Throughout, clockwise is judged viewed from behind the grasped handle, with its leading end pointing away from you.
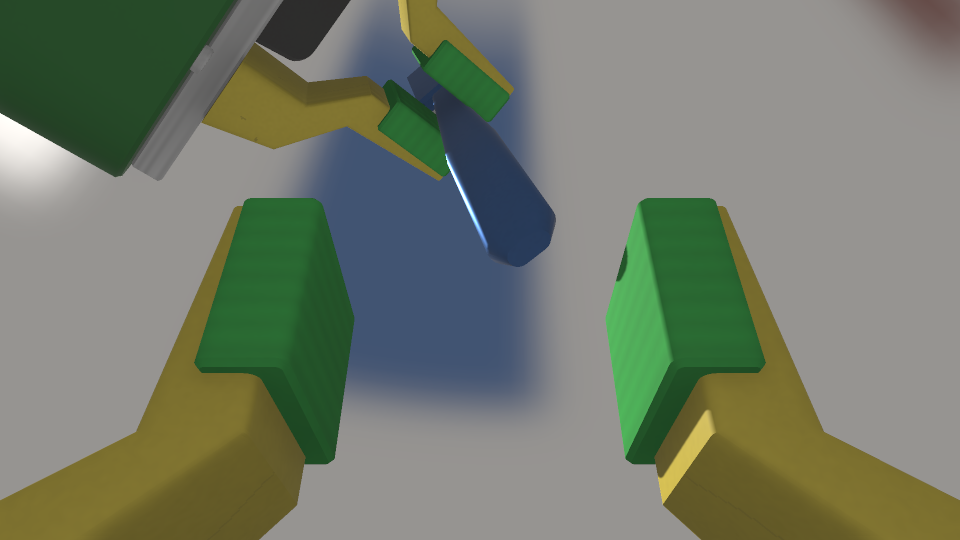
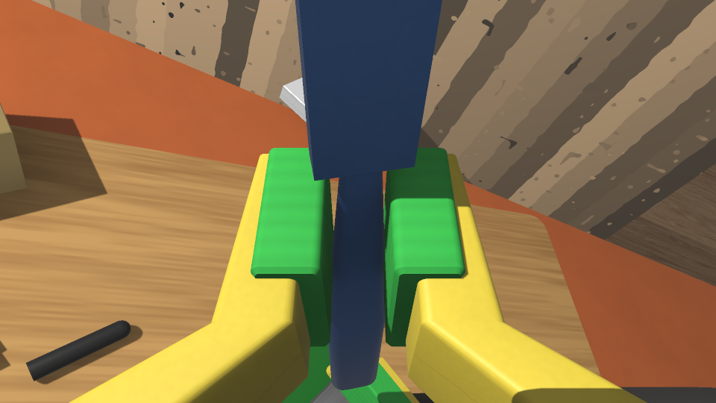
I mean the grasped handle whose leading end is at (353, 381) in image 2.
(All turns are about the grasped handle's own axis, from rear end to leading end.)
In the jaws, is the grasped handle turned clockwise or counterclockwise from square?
counterclockwise
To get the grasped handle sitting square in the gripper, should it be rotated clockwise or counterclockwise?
clockwise
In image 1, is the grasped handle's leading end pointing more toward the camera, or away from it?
toward
